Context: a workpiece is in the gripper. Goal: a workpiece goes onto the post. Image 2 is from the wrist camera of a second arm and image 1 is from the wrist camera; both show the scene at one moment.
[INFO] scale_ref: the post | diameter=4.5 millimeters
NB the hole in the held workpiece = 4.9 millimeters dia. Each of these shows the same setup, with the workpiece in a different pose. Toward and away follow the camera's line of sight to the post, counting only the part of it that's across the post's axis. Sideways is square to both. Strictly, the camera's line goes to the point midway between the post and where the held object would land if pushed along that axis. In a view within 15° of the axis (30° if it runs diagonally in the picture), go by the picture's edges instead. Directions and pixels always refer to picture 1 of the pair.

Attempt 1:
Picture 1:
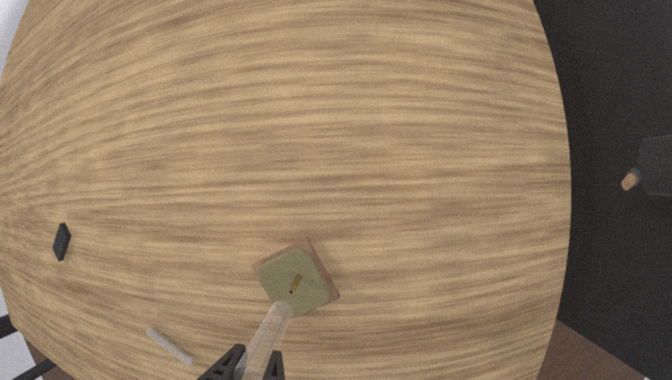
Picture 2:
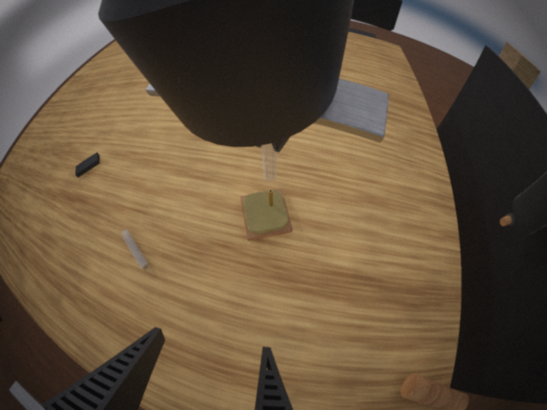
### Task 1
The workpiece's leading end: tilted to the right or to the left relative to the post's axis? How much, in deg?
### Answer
0.0°

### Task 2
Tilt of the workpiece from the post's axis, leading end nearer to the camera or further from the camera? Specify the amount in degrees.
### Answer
0.0°

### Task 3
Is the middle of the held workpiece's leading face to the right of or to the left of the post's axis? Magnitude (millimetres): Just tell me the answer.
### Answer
0.0 mm
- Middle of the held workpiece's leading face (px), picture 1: (282, 309)
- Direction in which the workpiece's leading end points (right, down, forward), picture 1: [0.03, -0.02, 1.00]

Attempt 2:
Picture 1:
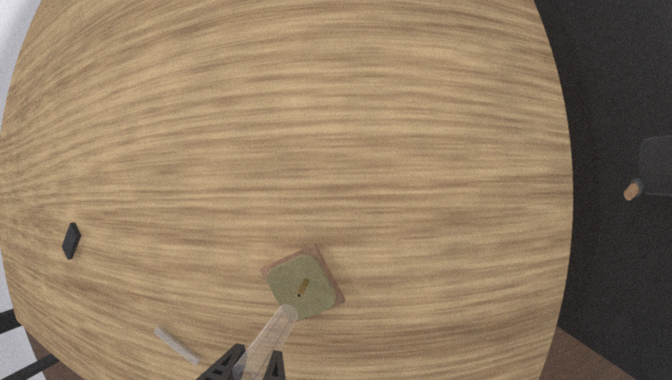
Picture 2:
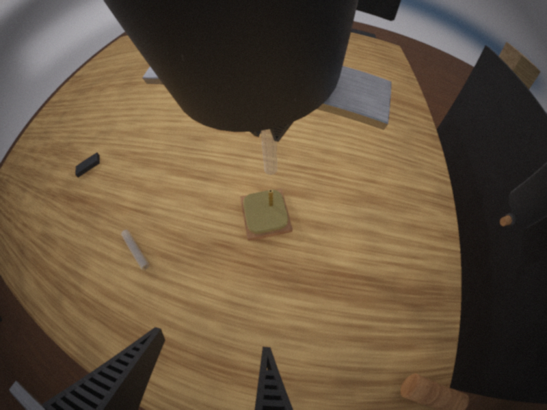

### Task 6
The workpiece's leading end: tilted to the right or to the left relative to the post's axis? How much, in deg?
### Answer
2.6° right

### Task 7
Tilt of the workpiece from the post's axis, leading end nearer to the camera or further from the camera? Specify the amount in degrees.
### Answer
0.6° further
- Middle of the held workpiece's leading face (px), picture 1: (288, 313)
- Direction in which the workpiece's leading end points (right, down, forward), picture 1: [0.09, 0.03, 1.00]

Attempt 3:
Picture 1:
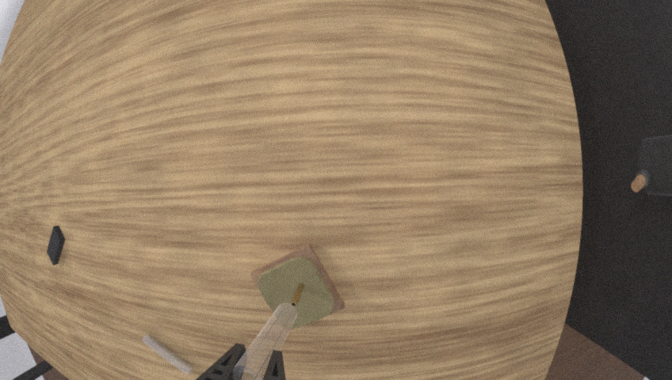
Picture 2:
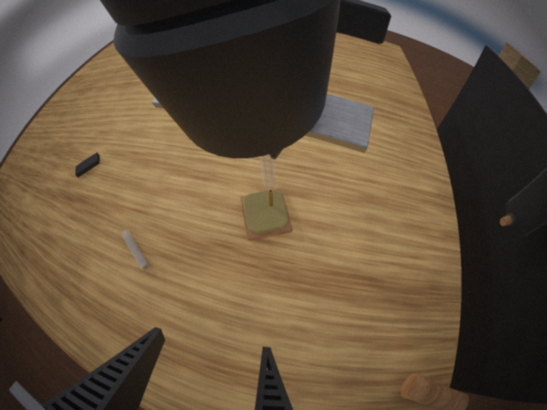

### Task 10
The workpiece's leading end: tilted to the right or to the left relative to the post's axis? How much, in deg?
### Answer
3.6° right

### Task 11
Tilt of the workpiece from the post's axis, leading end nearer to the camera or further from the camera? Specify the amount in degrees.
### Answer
0.8° further

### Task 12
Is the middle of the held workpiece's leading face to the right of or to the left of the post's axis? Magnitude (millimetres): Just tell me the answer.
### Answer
1.4 mm left
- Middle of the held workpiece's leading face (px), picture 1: (287, 311)
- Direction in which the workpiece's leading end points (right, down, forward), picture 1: [0.08, 0.01, 1.00]

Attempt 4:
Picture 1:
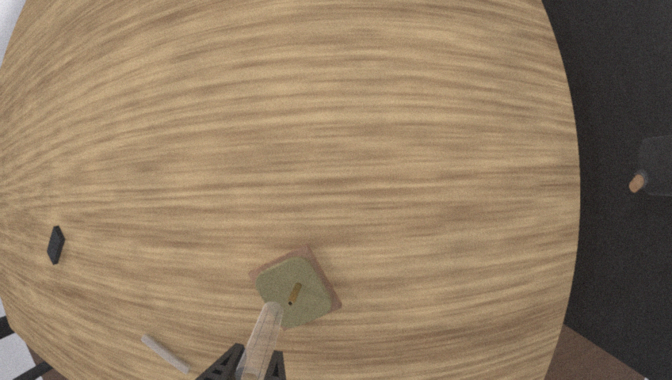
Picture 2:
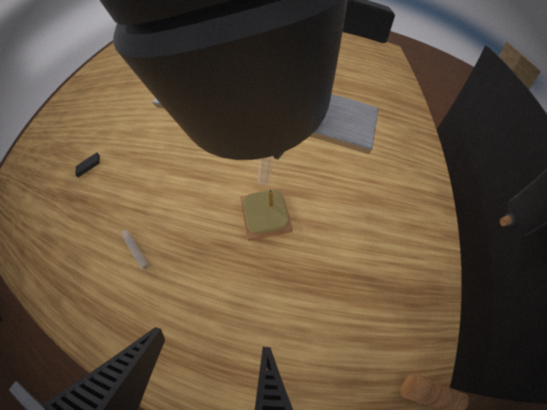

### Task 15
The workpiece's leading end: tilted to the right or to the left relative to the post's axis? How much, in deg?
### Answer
4.8° left

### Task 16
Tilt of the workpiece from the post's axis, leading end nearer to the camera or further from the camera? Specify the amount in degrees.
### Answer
3.9° further

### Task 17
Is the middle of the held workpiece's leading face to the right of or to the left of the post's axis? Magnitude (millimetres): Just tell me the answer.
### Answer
6.1 mm left
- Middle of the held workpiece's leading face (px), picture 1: (273, 310)
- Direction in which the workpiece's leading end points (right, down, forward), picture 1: [-0.08, 0.01, 1.00]
